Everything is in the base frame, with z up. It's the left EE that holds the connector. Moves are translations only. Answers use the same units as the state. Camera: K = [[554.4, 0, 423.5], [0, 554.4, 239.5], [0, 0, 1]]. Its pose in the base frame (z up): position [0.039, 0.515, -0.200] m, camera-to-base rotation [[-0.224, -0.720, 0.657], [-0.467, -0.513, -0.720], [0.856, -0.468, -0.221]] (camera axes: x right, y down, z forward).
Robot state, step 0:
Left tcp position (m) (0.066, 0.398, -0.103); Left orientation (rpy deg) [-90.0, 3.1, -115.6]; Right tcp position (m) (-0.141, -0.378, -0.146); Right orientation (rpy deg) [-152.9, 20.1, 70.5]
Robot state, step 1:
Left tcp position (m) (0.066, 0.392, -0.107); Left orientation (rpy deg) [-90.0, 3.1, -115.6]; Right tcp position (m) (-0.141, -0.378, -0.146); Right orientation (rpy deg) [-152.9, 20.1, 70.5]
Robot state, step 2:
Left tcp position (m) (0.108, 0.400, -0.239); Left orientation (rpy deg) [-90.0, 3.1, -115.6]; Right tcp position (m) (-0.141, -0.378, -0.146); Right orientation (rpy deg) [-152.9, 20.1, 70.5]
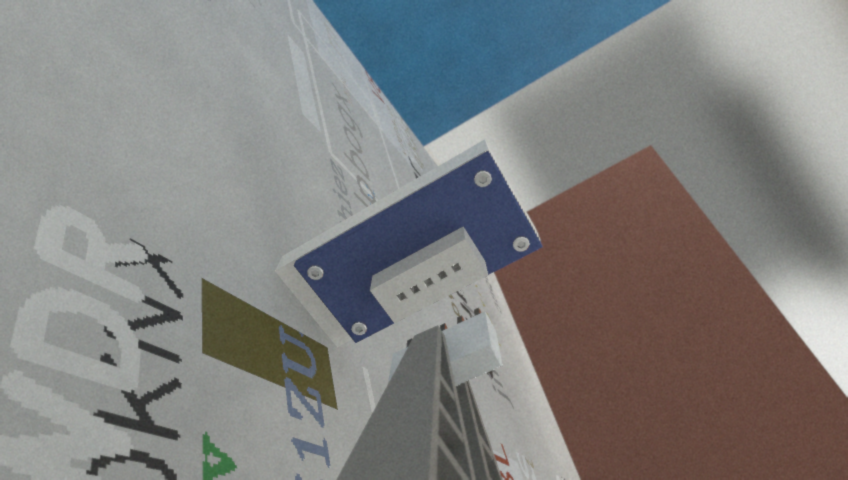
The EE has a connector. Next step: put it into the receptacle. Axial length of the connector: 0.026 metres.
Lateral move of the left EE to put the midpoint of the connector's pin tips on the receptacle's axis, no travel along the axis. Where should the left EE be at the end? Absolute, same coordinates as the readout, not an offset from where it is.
(0.108, 0.400, -0.244)

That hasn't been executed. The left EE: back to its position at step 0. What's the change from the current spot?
(-0.042, -0.002, 0.136)
